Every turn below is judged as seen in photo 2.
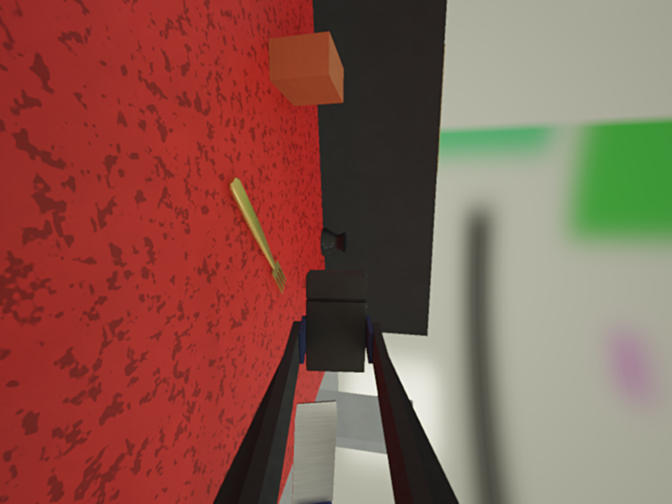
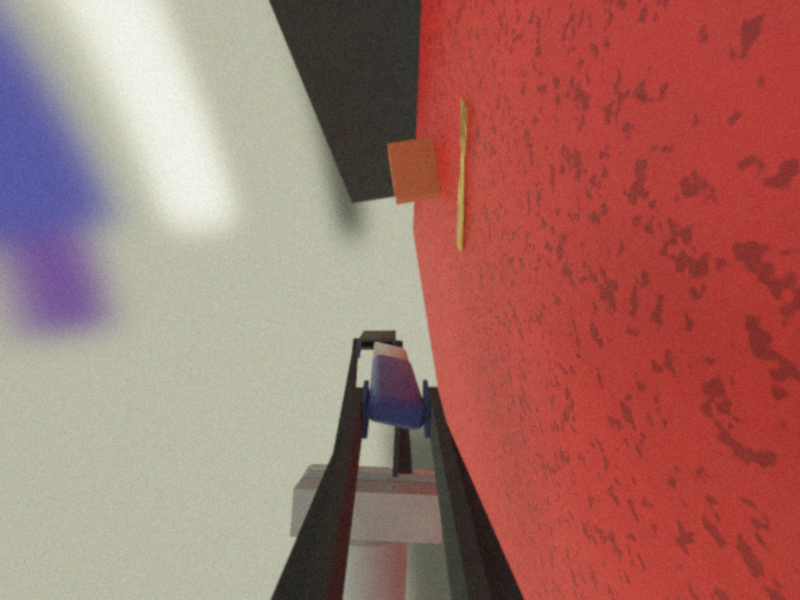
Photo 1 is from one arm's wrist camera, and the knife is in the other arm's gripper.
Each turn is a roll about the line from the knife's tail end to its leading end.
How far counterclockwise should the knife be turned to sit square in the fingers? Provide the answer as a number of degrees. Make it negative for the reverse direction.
14
